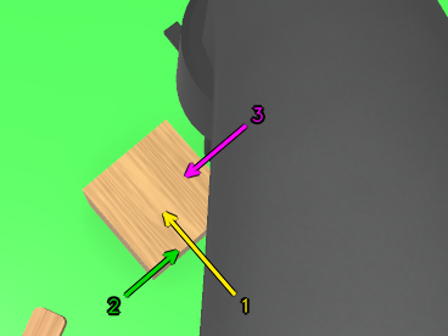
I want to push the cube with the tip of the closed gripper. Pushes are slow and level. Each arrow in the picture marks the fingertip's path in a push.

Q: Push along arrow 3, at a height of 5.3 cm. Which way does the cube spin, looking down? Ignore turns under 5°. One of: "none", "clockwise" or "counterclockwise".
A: none
